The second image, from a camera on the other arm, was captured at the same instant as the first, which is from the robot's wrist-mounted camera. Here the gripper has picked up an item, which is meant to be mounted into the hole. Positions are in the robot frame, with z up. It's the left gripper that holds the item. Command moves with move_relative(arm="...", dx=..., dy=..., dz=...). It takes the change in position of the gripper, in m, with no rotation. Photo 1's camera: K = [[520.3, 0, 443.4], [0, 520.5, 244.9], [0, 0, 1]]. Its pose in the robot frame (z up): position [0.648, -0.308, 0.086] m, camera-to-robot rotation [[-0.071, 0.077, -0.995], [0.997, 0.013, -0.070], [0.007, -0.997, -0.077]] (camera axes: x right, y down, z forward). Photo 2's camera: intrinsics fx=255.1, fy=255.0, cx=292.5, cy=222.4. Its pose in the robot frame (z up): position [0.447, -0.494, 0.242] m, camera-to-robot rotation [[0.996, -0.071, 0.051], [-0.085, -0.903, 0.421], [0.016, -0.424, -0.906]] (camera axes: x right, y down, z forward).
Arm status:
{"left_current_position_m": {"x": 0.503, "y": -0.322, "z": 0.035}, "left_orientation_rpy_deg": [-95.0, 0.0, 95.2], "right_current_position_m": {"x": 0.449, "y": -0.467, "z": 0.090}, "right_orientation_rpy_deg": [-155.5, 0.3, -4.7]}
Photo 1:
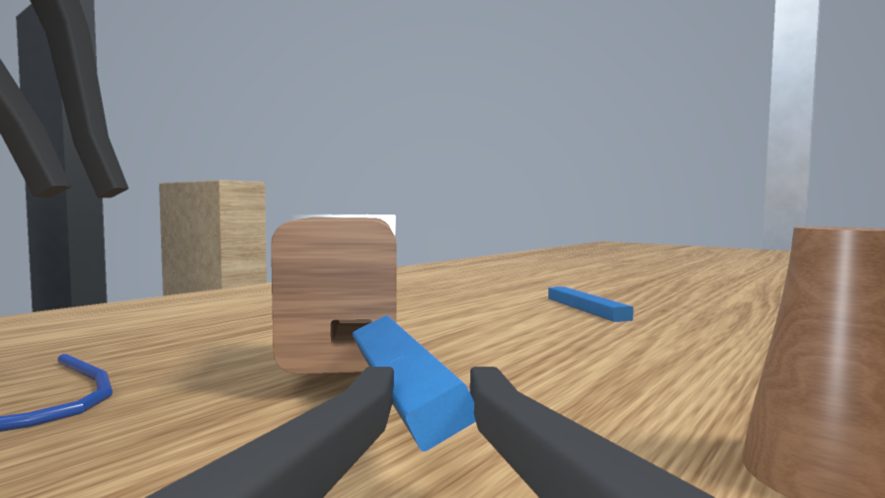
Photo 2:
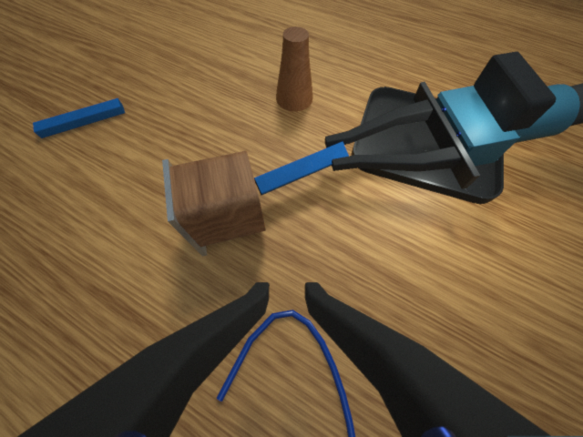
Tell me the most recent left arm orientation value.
[-95.0, 0.0, 95.2]
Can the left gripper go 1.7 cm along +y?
move_relative(arm="left", dx=0.000, dy=0.017, dz=0.000)
